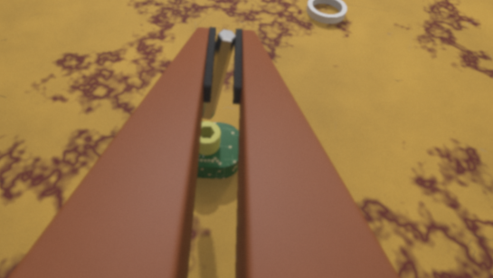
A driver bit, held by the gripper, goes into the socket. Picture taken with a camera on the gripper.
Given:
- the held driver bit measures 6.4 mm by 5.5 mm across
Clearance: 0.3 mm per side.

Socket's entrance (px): (206, 132)
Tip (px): (206, 114)
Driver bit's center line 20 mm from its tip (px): (215, 81)
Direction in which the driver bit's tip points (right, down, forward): [-0.18, 0.72, 0.67]
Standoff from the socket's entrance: 12.4 mm
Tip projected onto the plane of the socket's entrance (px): (206, 132)
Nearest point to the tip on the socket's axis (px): (207, 114)

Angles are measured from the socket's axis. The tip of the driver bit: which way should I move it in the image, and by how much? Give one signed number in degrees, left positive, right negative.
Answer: -9°

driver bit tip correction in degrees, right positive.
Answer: 9
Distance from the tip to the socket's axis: 0.1 mm
